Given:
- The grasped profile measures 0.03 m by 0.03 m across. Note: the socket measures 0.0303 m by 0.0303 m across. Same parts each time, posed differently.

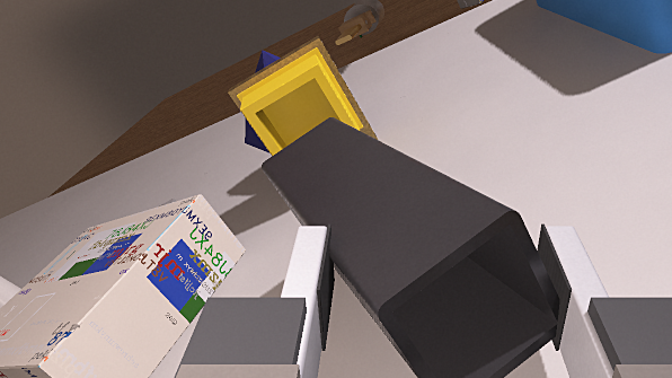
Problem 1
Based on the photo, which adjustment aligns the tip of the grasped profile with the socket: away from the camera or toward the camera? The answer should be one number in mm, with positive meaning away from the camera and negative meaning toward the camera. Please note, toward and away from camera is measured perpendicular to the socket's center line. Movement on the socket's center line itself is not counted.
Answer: 1.7
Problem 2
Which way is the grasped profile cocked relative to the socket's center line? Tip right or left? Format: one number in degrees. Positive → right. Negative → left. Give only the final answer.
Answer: -13
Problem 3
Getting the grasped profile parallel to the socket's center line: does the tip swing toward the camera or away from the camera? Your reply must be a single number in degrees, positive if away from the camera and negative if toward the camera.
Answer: -6
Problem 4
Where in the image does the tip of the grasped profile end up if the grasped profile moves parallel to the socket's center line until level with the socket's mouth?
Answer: [311, 120]
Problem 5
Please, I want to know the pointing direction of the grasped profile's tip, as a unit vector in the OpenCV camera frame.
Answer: [-0.37, -0.32, 0.87]

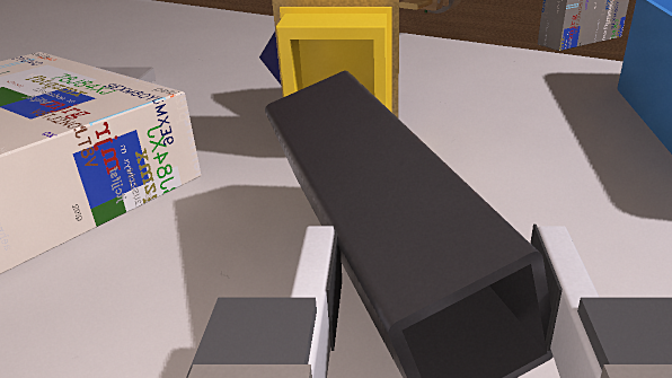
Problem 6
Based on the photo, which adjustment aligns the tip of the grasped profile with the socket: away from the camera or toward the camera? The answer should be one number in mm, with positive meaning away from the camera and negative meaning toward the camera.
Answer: -5.3
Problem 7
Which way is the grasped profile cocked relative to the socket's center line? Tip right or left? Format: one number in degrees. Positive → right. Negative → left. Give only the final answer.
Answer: -20
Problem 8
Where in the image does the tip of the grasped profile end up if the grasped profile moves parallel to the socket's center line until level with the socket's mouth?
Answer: [331, 93]
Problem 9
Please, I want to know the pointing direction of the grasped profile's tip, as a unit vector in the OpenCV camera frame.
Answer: [-0.36, -0.50, 0.78]

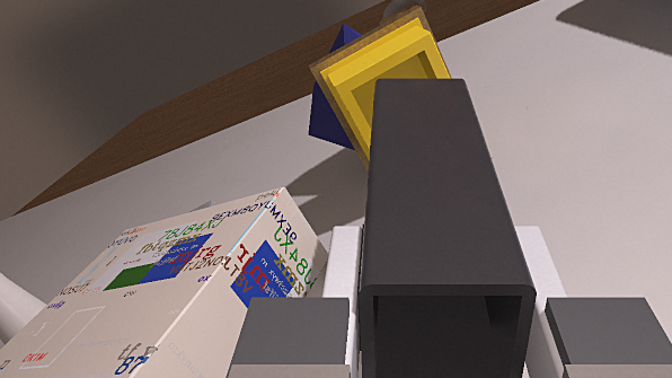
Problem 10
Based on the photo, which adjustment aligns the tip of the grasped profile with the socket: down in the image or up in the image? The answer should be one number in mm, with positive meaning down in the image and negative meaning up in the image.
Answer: 0.1
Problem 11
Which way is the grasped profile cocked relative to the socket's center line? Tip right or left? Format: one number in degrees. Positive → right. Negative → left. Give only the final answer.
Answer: 11
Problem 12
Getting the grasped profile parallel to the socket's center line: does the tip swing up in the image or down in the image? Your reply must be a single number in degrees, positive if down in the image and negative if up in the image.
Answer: 7
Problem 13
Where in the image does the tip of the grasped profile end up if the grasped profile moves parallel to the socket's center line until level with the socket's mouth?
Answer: [405, 106]
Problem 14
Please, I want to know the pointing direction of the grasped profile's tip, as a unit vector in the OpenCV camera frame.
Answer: [0.00, -0.54, 0.84]

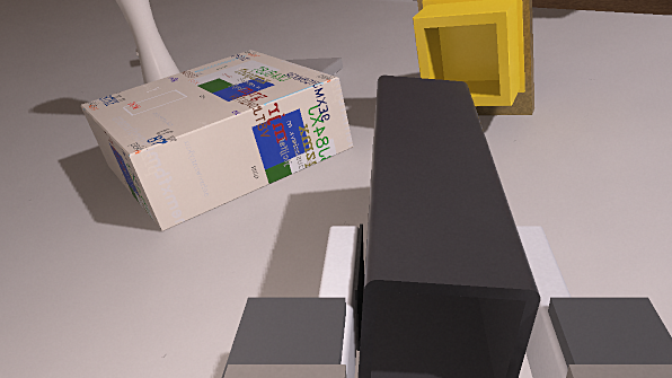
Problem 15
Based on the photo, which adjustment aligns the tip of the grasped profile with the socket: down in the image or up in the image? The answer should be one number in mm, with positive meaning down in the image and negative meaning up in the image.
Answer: 0.1
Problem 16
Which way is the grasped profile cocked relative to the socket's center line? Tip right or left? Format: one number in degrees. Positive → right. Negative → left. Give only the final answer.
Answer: -20
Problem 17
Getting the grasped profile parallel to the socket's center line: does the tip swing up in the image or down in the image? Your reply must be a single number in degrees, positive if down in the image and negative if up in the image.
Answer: -3
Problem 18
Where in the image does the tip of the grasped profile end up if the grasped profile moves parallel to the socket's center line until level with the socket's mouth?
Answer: [462, 62]
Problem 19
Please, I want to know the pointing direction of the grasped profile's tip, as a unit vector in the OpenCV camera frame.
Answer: [0.00, -0.54, 0.84]

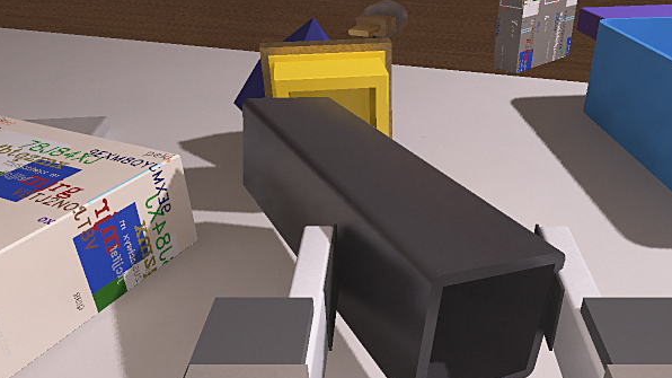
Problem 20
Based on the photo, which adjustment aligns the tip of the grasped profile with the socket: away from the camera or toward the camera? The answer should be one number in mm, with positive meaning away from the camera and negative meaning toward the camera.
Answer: 4.4
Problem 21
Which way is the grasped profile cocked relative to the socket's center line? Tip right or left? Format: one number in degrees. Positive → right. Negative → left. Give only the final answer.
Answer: -20
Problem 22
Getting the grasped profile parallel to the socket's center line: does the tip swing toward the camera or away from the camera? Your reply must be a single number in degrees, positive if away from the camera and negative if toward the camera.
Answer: -1
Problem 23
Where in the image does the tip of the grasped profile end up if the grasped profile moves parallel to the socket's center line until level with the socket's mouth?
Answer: [287, 123]
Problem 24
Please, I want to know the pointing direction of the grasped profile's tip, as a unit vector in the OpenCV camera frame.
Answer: [-0.48, -0.44, 0.76]

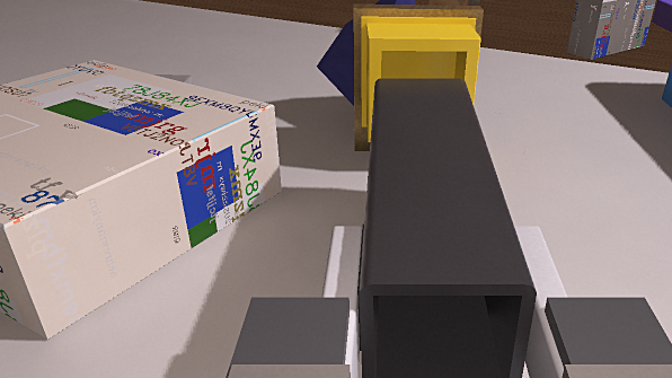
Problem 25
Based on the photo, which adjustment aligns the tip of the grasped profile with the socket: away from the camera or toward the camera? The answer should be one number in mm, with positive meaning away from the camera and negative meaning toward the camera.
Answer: -2.2
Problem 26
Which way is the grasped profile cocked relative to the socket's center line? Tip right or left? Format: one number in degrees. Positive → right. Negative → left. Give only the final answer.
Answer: 4
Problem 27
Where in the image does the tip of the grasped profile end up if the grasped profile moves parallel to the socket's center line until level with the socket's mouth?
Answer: [413, 101]
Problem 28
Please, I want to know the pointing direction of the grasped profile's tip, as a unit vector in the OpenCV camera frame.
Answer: [0.00, -0.54, 0.84]

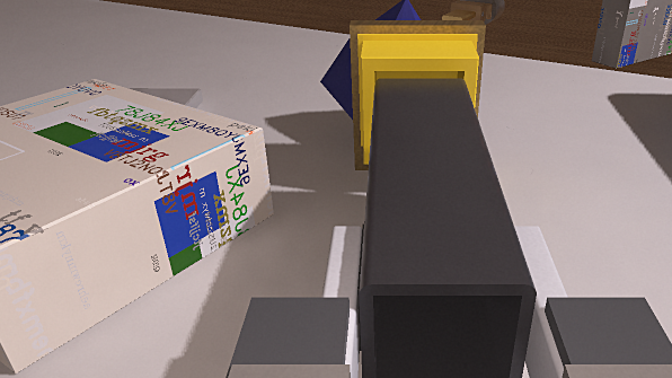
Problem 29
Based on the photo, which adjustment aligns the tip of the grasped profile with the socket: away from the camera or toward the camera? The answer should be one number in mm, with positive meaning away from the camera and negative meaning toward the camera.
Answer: 0.0
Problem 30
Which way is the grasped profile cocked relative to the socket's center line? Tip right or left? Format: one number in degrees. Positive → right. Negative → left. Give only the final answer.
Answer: 0
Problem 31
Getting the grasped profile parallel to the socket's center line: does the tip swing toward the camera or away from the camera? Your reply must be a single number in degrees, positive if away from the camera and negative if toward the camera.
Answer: 0
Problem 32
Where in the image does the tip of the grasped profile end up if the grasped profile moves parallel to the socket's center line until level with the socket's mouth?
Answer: [418, 113]
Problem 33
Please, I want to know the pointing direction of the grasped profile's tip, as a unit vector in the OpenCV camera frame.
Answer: [0.00, -0.54, 0.84]

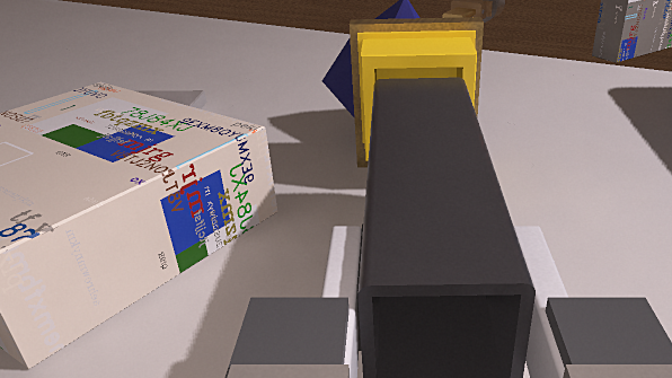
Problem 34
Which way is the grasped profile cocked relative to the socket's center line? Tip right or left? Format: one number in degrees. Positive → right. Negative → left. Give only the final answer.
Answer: 0
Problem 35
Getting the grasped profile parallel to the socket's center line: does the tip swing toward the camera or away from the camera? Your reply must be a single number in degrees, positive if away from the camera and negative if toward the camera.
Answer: 0
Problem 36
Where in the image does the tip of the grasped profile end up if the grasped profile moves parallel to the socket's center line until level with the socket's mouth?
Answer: [418, 110]
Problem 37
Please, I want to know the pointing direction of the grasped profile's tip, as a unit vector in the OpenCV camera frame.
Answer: [0.00, -0.54, 0.84]
